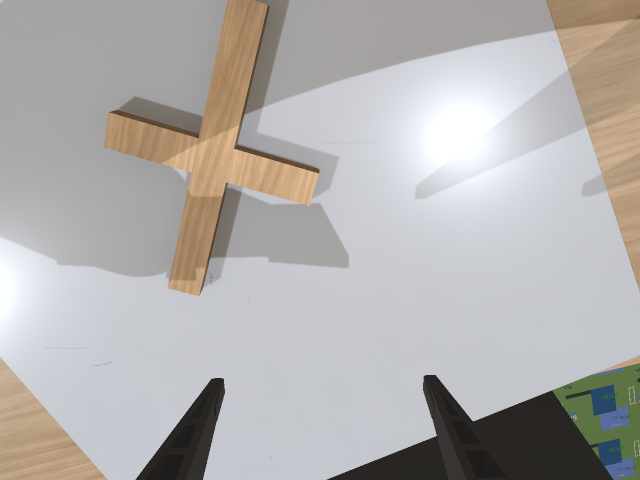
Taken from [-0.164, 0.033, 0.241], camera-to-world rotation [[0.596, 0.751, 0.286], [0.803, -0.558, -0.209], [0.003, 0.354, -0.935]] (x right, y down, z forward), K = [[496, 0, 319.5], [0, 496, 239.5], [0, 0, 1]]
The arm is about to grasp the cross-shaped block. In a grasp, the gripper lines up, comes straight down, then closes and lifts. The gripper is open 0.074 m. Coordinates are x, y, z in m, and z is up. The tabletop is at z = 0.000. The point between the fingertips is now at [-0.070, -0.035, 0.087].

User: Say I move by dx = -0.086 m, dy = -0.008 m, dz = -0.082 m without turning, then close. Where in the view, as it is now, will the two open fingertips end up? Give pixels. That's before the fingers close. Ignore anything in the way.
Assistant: [125, 166] and [279, 164]

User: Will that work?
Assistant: No

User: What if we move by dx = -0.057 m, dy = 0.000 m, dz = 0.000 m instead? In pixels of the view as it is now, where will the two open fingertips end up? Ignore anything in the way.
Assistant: [115, 273] and [333, 270]

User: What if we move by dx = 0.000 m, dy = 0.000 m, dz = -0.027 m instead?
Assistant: [235, 345] and [410, 342]
